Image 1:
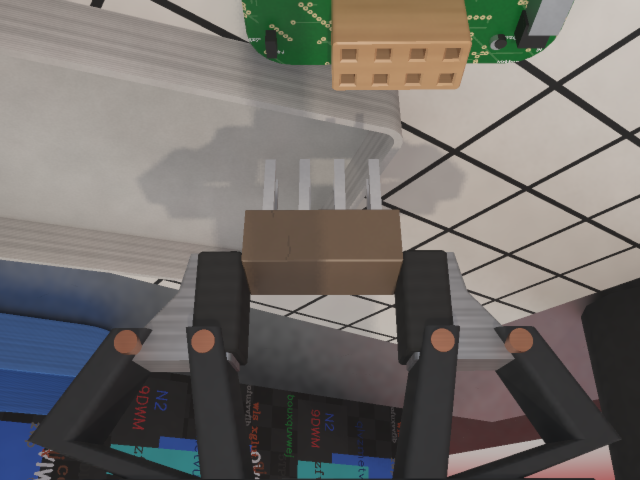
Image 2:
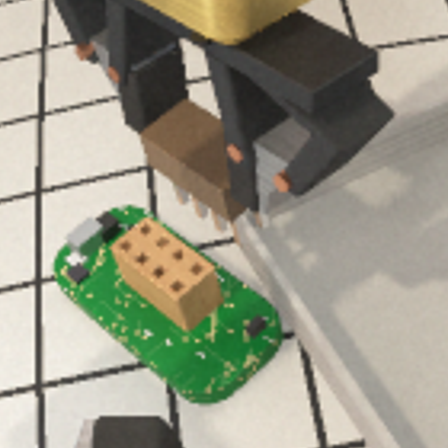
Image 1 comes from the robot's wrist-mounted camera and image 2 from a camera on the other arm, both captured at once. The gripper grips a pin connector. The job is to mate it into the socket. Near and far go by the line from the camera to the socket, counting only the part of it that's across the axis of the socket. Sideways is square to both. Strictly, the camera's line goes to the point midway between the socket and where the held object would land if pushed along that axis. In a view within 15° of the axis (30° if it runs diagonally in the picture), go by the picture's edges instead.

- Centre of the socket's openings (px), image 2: (161, 255)
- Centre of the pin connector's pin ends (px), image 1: (322, 172)
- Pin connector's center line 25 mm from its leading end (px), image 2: (205, 151)
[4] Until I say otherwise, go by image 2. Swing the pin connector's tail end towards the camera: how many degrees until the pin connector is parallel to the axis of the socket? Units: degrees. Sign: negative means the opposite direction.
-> -1
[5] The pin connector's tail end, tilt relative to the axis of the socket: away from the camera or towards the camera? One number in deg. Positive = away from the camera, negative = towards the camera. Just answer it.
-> -1
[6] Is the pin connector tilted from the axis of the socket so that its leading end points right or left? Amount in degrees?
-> Right, 1°
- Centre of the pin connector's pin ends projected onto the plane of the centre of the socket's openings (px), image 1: (321, 106)
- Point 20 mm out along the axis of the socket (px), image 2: (145, 211)
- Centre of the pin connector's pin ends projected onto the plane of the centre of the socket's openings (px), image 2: (234, 259)
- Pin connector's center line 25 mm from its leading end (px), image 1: (322, 264)
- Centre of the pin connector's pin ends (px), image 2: (223, 212)
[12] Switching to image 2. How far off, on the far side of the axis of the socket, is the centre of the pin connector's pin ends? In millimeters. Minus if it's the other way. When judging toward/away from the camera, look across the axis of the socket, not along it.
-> -10
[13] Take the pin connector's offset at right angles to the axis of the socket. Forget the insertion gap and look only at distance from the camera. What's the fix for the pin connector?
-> Move it away from the camera.
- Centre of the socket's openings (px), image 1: (398, 68)
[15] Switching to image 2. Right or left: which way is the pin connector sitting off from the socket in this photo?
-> right
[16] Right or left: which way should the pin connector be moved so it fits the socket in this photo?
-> left
